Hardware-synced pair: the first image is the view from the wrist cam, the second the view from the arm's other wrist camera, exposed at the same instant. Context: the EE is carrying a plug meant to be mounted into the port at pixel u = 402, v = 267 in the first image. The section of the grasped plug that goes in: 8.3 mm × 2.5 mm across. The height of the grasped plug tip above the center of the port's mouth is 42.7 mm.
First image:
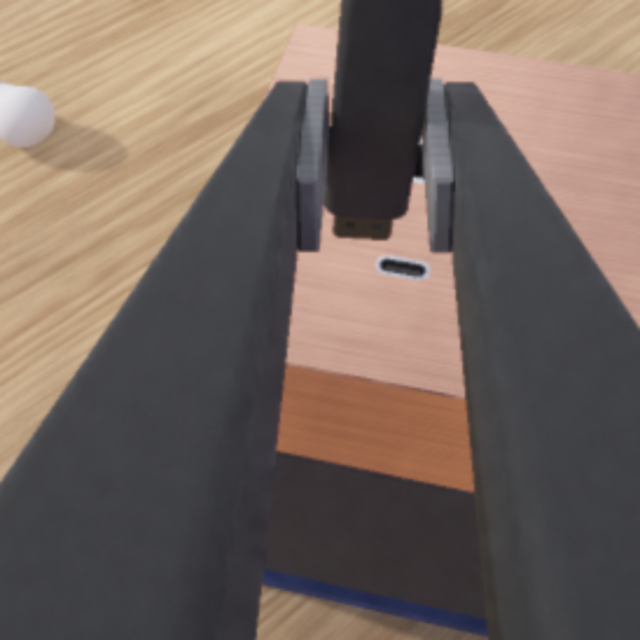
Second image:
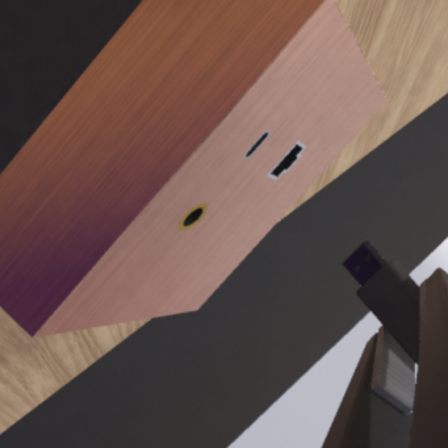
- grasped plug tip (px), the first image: [361, 233]
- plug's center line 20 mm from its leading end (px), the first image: [374, 134]
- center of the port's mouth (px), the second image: [257, 144]
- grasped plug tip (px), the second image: [354, 251]
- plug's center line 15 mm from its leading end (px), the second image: [398, 303]
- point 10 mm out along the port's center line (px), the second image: [283, 170]
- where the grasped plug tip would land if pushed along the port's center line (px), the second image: [216, 116]
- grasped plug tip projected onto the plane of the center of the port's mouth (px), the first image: [363, 396]
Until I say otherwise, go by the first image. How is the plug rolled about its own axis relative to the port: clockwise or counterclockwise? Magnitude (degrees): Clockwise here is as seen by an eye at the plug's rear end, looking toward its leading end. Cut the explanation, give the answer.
12° counterclockwise
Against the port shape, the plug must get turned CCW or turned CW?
CW
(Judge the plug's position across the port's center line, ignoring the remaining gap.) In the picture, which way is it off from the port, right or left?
left
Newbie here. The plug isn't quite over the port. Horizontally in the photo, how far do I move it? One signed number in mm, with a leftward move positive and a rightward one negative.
-6.5 mm
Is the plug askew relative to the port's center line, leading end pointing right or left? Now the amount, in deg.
5° left
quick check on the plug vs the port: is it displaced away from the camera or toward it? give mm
toward the camera, 26.7 mm
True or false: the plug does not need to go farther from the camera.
False
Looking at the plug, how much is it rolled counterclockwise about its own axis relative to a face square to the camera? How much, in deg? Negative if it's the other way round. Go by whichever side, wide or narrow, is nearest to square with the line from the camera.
5
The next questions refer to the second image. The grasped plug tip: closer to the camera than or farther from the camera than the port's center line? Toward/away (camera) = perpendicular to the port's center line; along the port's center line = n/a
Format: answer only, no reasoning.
closer
